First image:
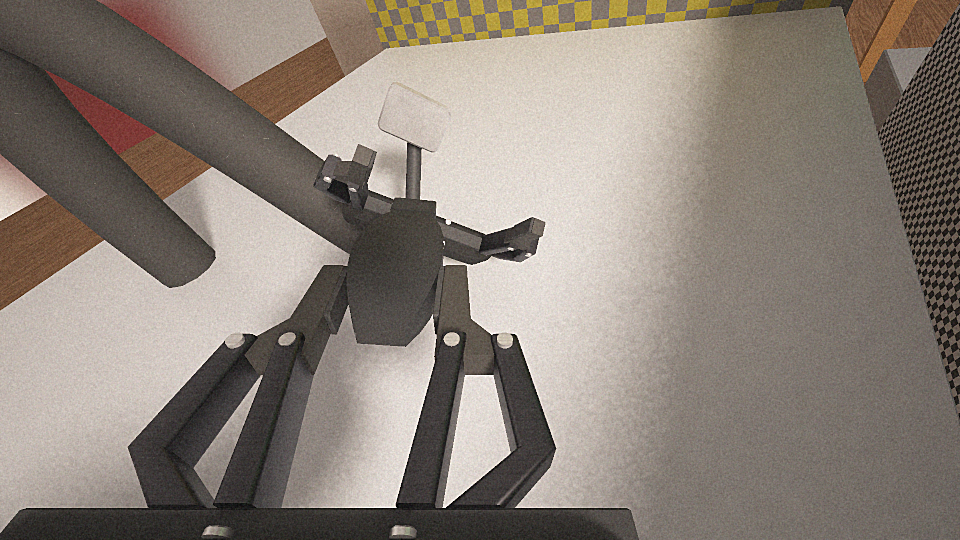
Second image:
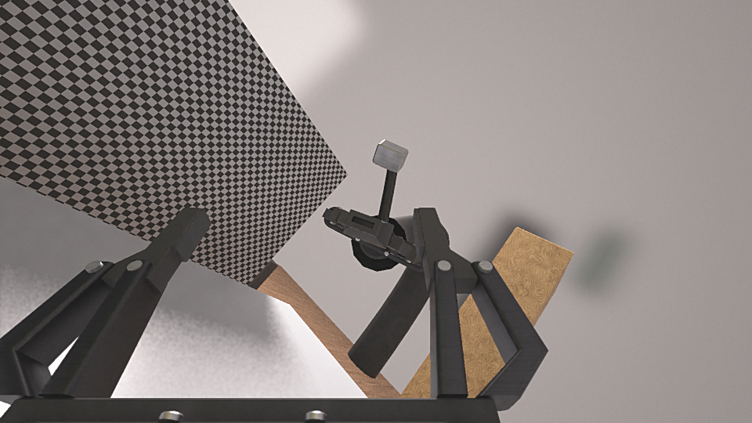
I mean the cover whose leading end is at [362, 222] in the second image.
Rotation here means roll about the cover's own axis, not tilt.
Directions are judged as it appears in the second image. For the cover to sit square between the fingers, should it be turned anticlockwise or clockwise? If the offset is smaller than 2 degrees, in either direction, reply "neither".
Clockwise
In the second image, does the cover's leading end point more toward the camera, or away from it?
Toward
